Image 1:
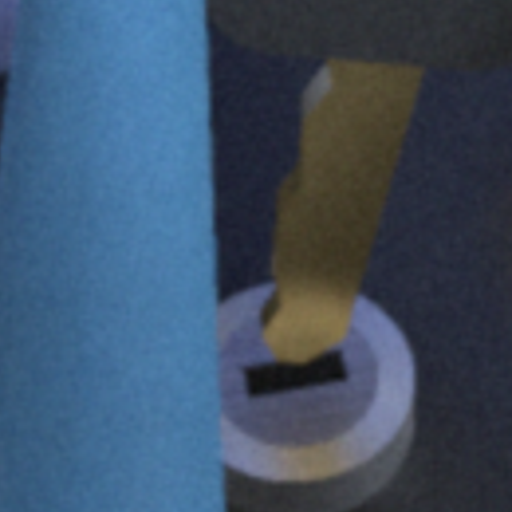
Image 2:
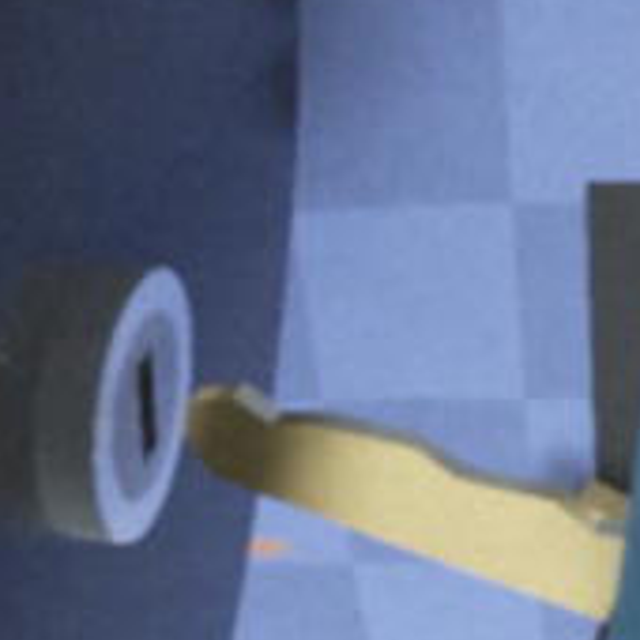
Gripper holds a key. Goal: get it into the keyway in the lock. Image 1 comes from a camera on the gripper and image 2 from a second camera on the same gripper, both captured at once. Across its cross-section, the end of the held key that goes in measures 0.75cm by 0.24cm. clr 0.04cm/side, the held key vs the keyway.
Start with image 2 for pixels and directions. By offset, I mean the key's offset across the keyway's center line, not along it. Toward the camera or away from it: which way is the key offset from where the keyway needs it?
Toward
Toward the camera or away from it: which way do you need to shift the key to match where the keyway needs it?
Away
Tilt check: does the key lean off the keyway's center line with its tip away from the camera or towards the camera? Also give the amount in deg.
towards, 1.0°
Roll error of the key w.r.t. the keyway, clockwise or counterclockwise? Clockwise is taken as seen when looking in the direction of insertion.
clockwise
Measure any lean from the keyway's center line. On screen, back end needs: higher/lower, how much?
Higher, 11.7°
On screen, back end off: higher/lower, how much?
Lower, 11.7°
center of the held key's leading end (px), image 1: (289, 348)
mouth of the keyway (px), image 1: (295, 374)
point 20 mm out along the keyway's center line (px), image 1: (291, 186)
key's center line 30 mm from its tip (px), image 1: (364, 70)
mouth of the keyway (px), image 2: (146, 406)
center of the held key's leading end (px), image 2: (191, 409)
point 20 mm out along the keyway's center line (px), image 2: (421, 444)
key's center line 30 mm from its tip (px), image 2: (593, 557)
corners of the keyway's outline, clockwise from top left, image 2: (151, 344), (157, 443), (143, 467), (135, 366)
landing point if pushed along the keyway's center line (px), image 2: (144, 403)
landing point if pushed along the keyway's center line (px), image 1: (290, 379)
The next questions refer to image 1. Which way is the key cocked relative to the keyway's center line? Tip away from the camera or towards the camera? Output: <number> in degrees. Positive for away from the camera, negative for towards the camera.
4.0
